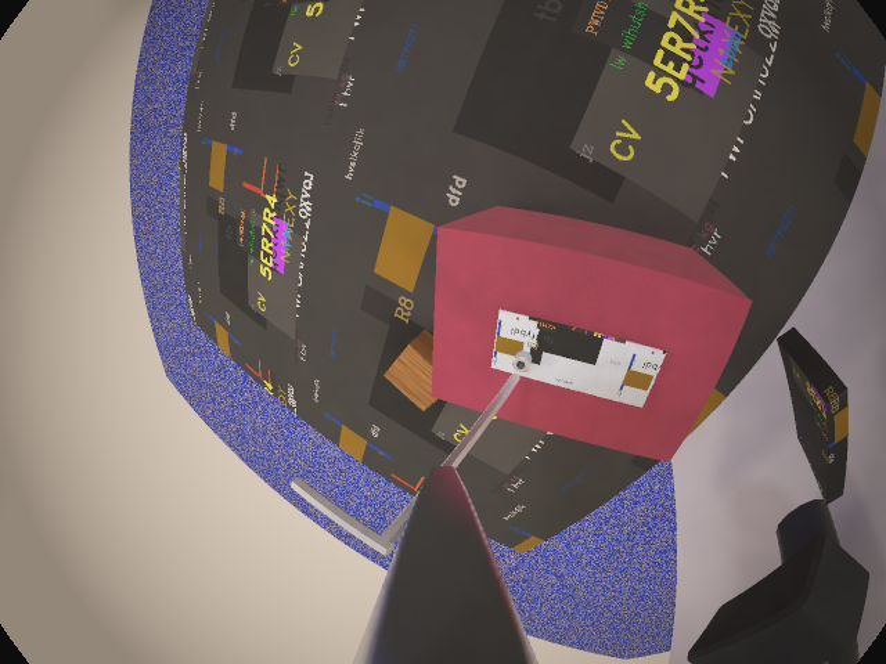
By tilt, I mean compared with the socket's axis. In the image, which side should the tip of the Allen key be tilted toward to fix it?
Left
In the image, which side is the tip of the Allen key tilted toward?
Right
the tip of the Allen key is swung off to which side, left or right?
right
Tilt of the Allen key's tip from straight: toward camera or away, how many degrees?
Away, 2.2°
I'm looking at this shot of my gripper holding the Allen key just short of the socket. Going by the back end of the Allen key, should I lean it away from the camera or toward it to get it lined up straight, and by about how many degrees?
Away from the camera, 2.2°
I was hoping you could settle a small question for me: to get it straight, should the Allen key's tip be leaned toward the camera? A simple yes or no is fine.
Yes
